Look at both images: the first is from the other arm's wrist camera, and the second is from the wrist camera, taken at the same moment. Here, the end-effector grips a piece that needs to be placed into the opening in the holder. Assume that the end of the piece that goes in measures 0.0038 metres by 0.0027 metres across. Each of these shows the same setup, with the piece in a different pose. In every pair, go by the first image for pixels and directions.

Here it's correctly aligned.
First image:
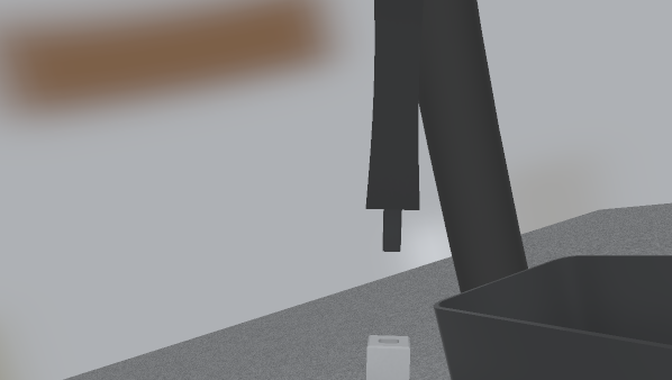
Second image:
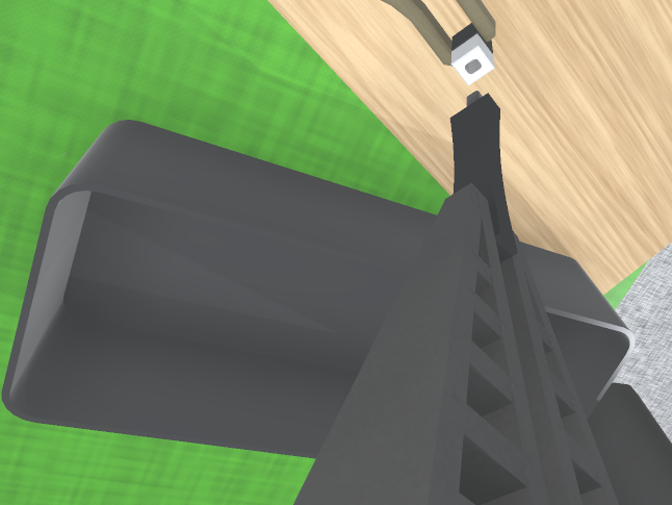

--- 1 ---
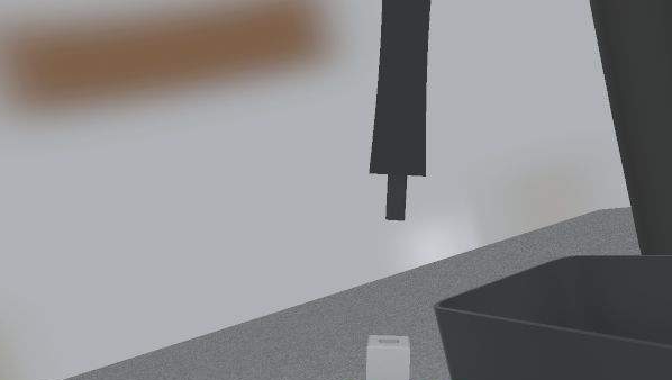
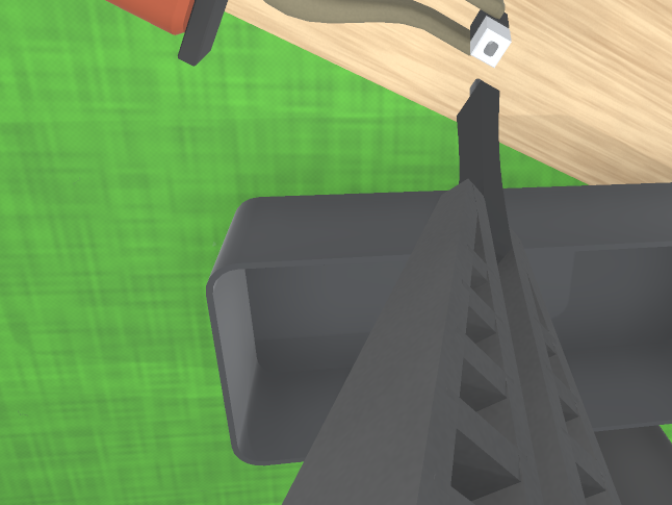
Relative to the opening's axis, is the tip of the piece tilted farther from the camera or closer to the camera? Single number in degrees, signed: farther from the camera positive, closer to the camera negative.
-0.4
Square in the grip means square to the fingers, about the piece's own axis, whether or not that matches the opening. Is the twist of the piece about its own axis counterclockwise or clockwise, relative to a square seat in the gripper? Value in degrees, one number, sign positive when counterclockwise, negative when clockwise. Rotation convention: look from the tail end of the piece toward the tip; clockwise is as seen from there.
23.0
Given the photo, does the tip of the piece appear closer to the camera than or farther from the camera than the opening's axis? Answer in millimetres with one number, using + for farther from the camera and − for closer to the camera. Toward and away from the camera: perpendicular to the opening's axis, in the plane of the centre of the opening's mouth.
-4.6
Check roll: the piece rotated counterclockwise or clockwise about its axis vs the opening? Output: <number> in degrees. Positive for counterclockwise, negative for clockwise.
-0.9
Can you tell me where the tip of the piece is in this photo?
(395, 219)
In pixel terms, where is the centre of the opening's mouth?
(388, 340)
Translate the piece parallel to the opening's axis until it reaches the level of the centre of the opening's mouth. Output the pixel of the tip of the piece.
(391, 347)
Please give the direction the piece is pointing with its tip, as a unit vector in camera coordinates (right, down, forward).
[-0.05, 0.98, 0.18]

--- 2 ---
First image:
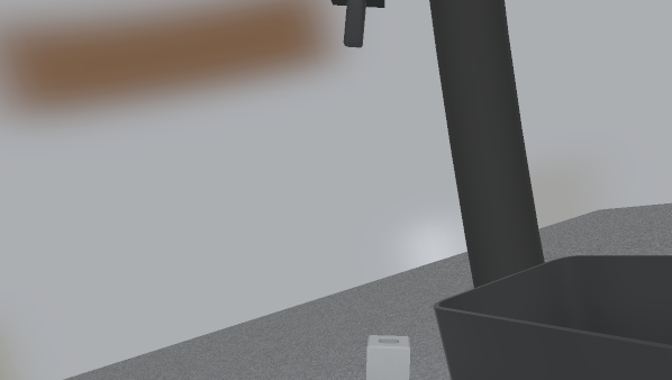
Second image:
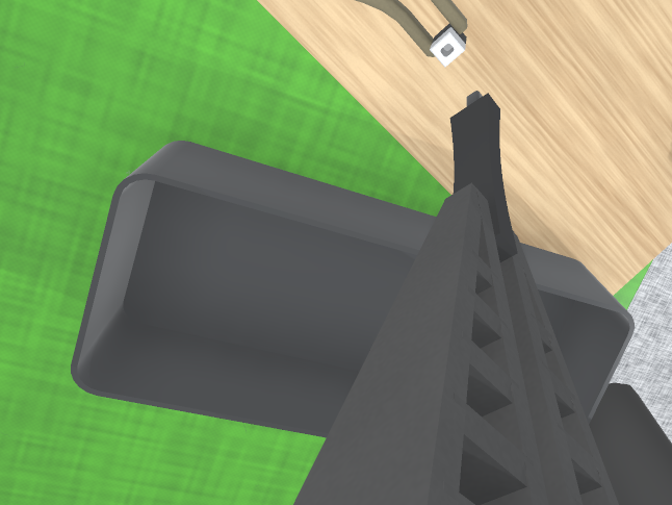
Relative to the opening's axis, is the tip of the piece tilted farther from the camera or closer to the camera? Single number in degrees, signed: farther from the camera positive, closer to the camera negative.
-7.4
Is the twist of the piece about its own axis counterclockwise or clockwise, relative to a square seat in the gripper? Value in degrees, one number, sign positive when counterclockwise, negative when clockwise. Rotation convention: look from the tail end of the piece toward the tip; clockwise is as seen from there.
0.0
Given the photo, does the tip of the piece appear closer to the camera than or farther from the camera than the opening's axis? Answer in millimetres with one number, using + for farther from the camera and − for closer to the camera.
5.5
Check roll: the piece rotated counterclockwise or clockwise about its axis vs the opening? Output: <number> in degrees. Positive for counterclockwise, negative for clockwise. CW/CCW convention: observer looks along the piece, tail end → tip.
-5.0
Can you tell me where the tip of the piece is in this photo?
(353, 45)
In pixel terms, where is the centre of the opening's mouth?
(388, 340)
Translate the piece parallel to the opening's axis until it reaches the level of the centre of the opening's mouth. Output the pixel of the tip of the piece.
(348, 332)
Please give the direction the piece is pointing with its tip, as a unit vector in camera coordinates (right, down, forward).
[-0.09, 0.99, 0.06]

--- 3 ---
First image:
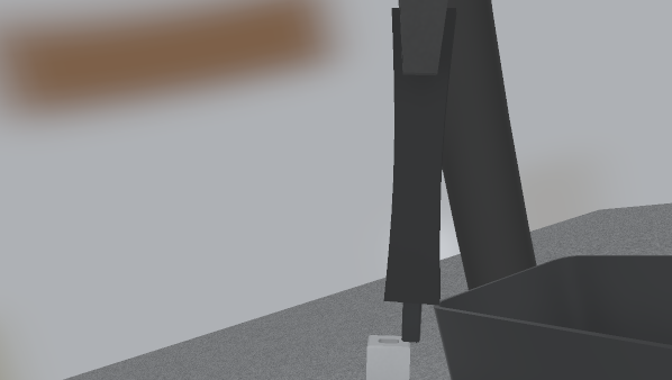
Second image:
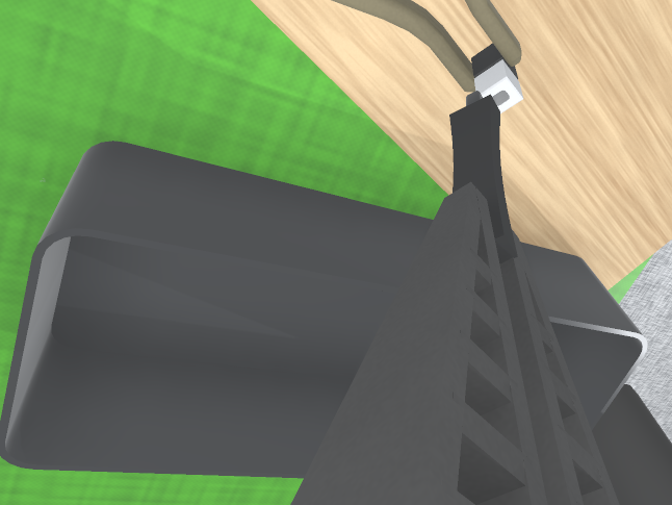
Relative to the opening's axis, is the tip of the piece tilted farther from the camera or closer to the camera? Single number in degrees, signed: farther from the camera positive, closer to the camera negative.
4.9
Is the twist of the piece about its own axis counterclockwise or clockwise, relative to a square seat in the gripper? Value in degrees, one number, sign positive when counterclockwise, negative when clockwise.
-7.6
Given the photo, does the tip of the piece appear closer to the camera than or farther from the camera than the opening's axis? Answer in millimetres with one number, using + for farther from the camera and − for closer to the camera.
-5.3
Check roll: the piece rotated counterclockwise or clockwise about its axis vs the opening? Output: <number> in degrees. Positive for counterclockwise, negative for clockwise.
-7.6
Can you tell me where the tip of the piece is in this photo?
(410, 339)
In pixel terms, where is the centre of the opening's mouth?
(388, 340)
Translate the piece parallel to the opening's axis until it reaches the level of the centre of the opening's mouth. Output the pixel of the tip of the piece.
(410, 349)
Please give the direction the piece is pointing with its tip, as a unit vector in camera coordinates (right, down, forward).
[-0.03, 0.96, 0.27]

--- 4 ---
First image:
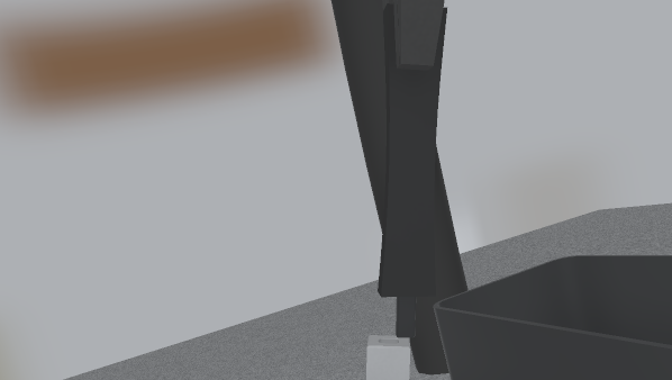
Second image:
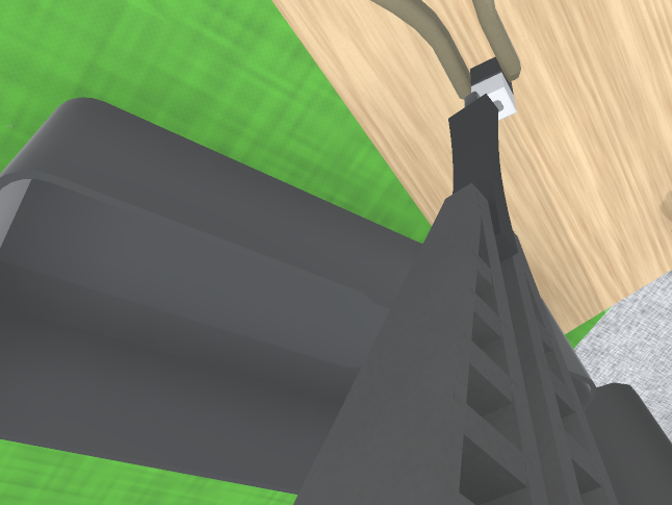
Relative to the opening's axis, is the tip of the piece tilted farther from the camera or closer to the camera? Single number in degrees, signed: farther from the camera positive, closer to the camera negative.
0.0
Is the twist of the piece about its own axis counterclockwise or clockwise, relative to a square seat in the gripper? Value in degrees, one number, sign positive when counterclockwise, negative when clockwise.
0.0
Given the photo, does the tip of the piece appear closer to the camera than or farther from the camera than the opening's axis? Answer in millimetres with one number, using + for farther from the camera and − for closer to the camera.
-6.4
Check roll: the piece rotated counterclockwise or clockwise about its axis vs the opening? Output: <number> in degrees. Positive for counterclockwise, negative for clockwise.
9.2
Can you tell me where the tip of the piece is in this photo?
(405, 336)
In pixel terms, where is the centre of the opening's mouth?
(388, 340)
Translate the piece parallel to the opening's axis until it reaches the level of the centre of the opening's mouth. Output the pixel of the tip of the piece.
(404, 351)
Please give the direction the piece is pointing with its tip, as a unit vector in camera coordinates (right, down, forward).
[-0.02, 0.98, 0.19]
